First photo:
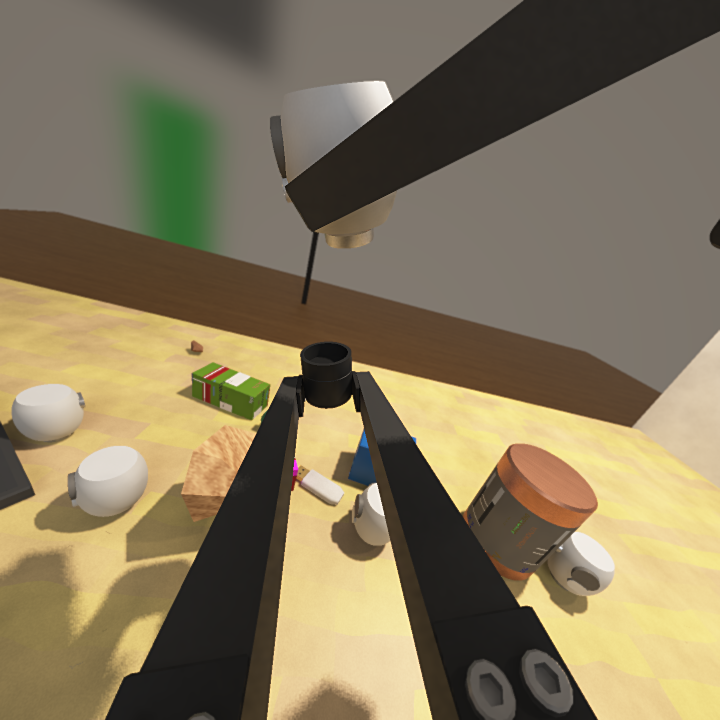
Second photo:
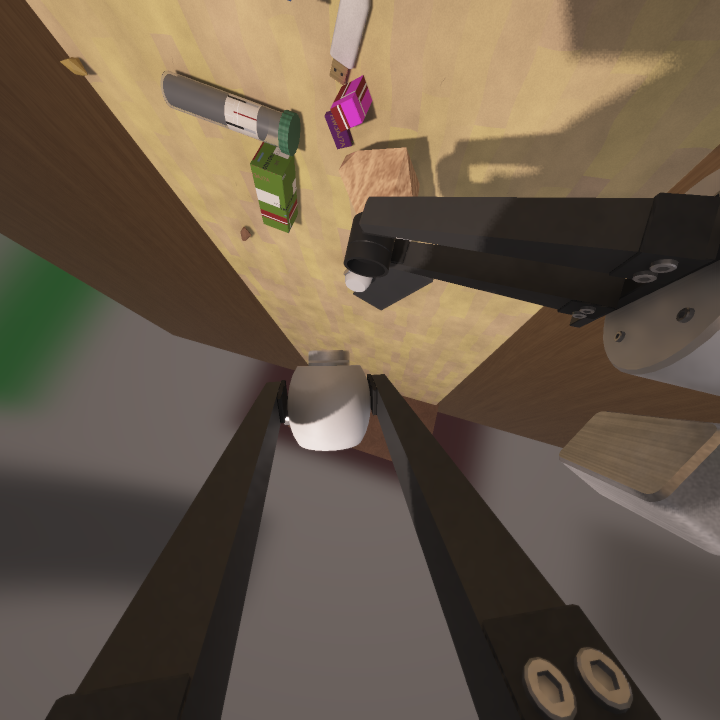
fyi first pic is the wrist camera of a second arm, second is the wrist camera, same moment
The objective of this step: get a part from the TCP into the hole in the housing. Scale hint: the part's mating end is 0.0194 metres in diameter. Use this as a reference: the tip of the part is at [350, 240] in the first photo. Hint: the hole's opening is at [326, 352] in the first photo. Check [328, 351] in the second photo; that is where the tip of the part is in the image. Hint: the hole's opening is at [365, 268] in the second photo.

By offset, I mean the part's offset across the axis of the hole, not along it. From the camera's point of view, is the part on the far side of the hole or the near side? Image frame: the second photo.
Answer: The near side
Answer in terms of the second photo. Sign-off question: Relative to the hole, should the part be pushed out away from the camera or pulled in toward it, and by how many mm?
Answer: Out away from the camera, 10 mm
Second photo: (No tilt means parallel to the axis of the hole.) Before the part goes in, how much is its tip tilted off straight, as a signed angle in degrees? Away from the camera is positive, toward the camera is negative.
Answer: -2°
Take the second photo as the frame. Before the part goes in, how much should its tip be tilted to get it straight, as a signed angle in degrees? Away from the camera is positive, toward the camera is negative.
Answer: +2°
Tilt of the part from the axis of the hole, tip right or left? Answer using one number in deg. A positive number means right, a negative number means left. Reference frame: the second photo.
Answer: -13
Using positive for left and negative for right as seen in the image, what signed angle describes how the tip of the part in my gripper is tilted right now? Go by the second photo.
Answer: 13°
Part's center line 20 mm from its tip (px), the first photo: [343, 180]
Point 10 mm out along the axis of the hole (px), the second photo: [361, 286]
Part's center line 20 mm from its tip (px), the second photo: [329, 393]
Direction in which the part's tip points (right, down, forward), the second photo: [-0.01, -1.00, 0.00]
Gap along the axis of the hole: 47 mm
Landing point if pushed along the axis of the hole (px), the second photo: [350, 256]
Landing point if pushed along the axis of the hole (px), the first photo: [351, 346]
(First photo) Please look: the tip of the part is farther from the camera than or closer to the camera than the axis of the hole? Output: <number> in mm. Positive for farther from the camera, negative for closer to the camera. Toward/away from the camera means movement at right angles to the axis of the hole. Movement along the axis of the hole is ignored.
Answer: +5
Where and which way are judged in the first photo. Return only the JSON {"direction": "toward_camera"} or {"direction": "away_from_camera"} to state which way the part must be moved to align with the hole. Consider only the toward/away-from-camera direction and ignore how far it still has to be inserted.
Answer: {"direction": "toward_camera"}
